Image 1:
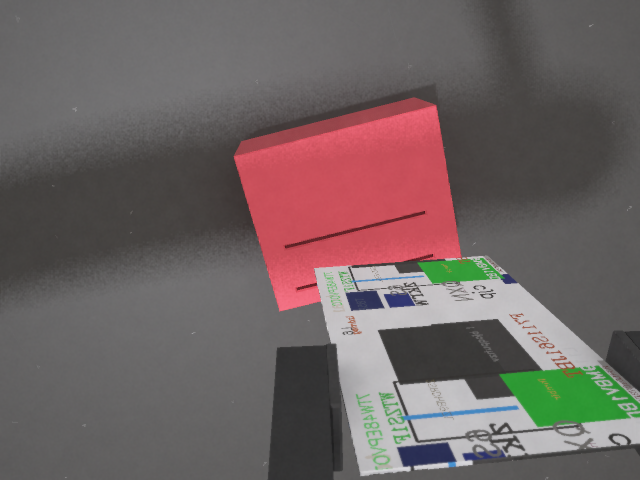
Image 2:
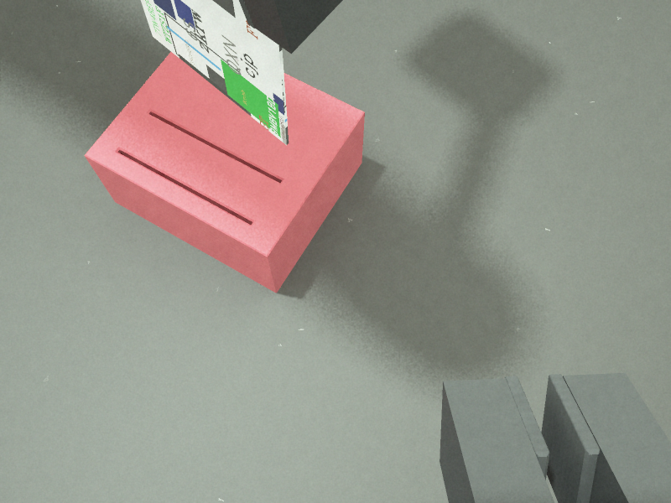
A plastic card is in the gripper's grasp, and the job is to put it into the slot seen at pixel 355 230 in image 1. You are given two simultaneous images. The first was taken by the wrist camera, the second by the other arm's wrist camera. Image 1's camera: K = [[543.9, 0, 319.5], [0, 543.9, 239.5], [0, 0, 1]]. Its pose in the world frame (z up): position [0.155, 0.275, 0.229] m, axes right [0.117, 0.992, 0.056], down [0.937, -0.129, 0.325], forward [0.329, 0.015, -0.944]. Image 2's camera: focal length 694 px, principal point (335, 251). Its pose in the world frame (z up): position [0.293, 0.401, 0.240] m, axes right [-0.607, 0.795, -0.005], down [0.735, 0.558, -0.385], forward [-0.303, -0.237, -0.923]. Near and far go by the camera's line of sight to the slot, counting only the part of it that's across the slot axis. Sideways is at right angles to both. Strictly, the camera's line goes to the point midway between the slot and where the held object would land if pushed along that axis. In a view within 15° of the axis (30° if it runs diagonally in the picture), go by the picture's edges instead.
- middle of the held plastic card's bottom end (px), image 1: (401, 262)
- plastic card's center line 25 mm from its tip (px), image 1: (423, 296)
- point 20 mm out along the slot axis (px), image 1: (361, 248)
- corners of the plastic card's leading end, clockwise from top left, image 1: (318, 267), (482, 255), (482, 258), (318, 270)
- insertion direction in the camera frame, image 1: [-0.06, -0.32, 0.94]
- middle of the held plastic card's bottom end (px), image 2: (218, 88)
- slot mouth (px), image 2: (213, 145)
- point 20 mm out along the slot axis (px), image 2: (203, 112)
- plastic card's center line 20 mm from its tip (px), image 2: (208, 43)
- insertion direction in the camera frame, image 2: [0.01, 0.38, 0.92]
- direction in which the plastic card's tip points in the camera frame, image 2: [-0.03, 0.37, 0.93]
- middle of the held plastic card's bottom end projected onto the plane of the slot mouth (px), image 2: (237, 158)
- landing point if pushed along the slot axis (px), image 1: (380, 224)
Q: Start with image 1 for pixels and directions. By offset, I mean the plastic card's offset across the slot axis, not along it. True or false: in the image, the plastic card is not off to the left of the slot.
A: True
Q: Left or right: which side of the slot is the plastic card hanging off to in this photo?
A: right
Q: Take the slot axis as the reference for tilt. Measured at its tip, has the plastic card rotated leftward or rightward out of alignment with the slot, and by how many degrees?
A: Leftward, 2°
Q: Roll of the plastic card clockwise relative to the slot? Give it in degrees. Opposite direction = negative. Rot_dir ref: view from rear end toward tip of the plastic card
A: +11
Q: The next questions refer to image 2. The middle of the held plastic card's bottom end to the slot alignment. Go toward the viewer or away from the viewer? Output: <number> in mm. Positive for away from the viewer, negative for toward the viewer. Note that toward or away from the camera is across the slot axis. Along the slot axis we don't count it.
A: +7.5
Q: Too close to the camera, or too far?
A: Too close.
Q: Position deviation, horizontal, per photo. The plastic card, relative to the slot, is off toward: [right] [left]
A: Right
